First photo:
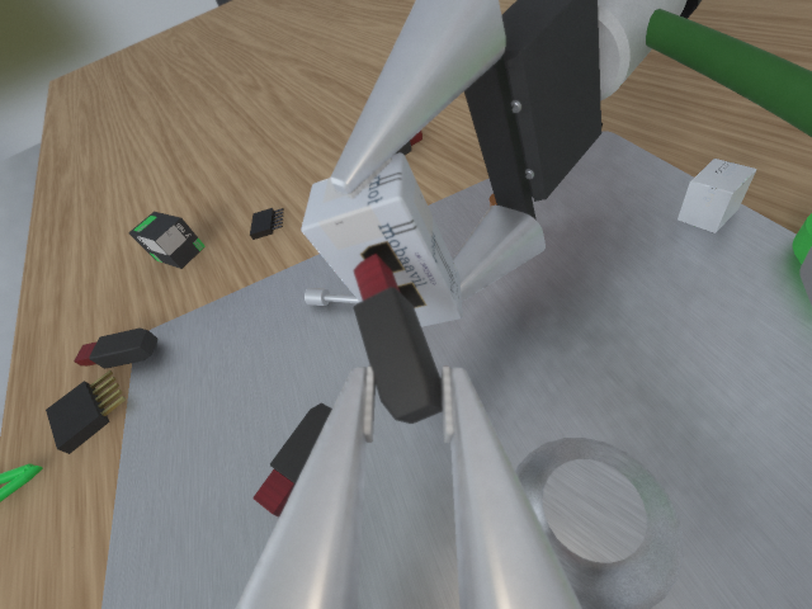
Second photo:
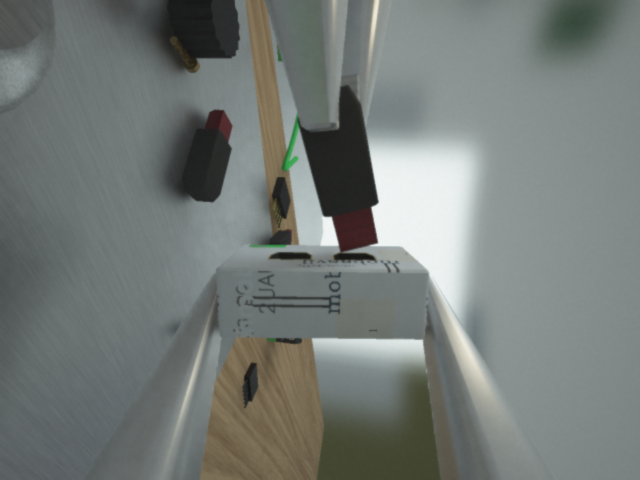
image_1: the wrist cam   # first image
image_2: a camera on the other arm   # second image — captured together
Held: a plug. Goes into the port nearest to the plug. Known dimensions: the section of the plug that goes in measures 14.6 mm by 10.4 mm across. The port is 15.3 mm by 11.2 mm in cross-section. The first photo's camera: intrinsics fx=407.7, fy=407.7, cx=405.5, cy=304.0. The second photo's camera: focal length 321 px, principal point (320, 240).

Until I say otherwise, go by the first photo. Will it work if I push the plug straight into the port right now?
Not yet. Tilt the plug's rear end 20 degrees to the left and 6 degrees nearer to the camera, pivoting on its tip. Shift the plug 3.2 mm to the right. Then push it straight in.
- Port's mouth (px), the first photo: (381, 259)
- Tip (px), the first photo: (371, 269)
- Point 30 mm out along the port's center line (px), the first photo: (376, 328)
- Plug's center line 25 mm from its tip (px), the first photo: (392, 329)
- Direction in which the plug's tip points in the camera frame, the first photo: [-0.31, -0.84, 0.45]
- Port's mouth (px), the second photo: (353, 256)
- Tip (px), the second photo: (357, 242)
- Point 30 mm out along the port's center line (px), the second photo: (356, 176)
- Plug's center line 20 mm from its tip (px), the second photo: (346, 194)
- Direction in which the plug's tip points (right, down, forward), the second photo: [0.25, 0.87, 0.42]
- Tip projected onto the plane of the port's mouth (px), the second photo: (357, 254)
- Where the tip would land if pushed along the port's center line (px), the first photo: (372, 259)
